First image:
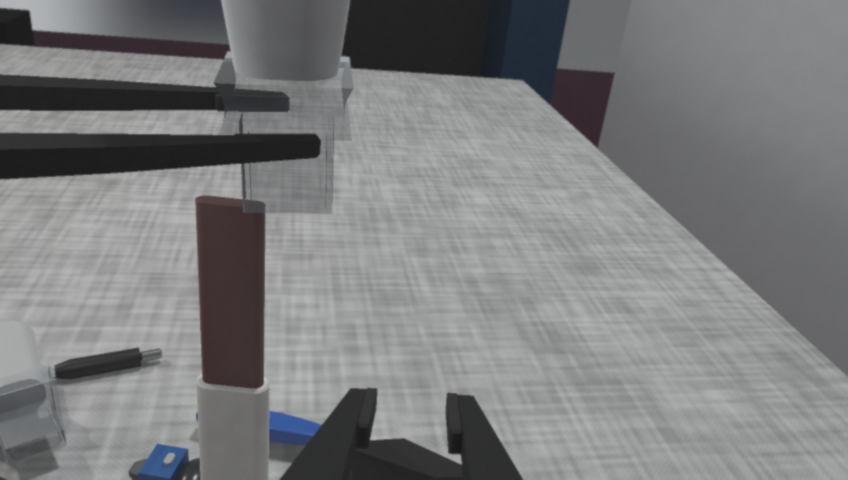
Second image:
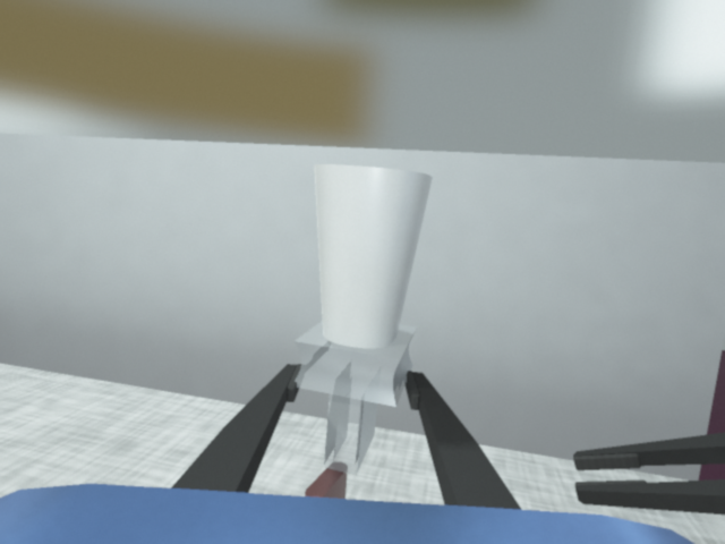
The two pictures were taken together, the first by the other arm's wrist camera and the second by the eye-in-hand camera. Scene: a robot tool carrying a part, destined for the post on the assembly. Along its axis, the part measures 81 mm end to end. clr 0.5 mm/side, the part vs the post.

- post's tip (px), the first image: (230, 202)
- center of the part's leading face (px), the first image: (288, 205)
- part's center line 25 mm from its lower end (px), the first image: (287, 114)
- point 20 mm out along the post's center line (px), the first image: (229, 128)
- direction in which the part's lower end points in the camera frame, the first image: [-0.08, 0.88, 0.47]
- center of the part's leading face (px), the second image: (350, 450)
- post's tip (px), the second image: (327, 478)
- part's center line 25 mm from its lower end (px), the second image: (357, 370)
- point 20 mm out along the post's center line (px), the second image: (332, 407)
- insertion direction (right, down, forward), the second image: [-0.07, 0.99, 0.13]
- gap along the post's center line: 1 mm
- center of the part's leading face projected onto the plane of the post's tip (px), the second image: (350, 452)
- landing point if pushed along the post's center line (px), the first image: (288, 208)

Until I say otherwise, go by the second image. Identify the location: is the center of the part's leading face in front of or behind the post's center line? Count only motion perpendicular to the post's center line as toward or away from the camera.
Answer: behind

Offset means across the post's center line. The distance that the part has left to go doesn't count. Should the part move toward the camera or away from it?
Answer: toward

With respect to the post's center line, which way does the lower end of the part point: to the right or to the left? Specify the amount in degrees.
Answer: 1 deg left

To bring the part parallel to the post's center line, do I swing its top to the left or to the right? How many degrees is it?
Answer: 1 deg left

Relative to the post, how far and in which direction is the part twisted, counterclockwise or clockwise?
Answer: It's twisted 9° counterclockwise.

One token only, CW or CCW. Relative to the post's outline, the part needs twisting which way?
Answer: CW

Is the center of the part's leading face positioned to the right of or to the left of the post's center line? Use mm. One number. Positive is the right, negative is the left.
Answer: 6

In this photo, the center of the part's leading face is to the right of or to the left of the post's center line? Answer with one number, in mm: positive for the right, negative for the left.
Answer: 6

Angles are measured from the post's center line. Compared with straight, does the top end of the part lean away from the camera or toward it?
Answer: toward

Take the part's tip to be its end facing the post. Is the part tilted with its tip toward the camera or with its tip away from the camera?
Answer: It's tilted 2° with its tip away from the camera.

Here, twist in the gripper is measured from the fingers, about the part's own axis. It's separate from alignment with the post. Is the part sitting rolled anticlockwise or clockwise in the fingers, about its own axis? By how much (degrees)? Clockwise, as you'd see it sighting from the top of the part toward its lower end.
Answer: 14 deg clockwise

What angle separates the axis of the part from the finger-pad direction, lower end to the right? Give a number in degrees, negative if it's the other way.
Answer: -1

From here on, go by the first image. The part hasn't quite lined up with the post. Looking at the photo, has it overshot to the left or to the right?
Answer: It has overshot to the right.
